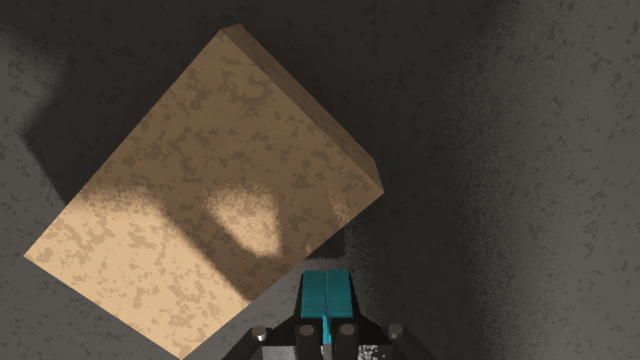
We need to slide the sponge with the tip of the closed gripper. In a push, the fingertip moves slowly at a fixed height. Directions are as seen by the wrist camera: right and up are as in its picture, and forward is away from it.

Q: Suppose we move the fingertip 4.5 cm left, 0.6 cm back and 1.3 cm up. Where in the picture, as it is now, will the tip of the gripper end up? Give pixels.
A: (207, 252)

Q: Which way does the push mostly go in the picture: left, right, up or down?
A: left

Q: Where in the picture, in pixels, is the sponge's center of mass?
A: (208, 204)

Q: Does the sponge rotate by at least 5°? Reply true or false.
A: true
